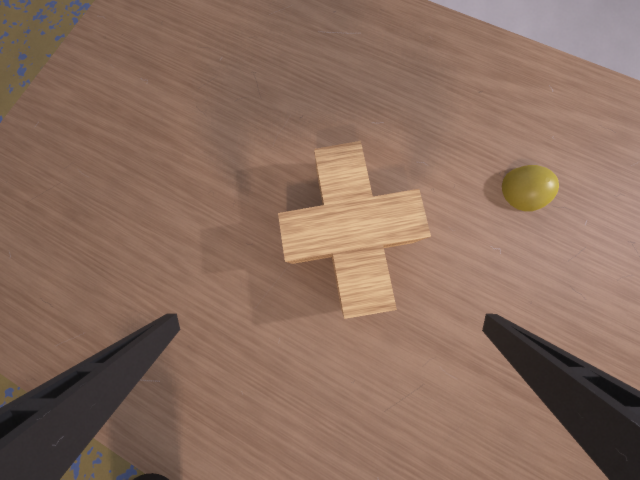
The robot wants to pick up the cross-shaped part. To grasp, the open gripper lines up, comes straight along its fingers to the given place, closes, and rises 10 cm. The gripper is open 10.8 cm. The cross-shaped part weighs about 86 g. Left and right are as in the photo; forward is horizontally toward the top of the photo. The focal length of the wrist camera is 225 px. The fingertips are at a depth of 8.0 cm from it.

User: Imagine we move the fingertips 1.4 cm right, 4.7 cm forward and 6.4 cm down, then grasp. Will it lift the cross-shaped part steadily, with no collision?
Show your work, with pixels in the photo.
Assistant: Open fingertips: (268, 228) and (431, 226)
Their height above the table: 1.5 cm
Way in: clear.
The fingers overlap it by 1.8 cm from their tips.
Width at the pads: 8.9 cm
Once gripped, the pads press on it about 5° from head-on.
Weight: about 86 g
Center of mass: (350, 229)
The pads can hold that.
Answer: Yes.

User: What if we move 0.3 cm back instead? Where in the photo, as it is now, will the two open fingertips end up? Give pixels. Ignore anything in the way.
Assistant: (177, 330) and (484, 331)

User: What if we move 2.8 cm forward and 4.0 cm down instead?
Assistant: (230, 253) and (427, 251)

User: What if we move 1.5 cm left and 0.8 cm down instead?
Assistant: (154, 317) and (430, 317)

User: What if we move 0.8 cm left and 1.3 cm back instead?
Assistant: (153, 360) and (464, 363)
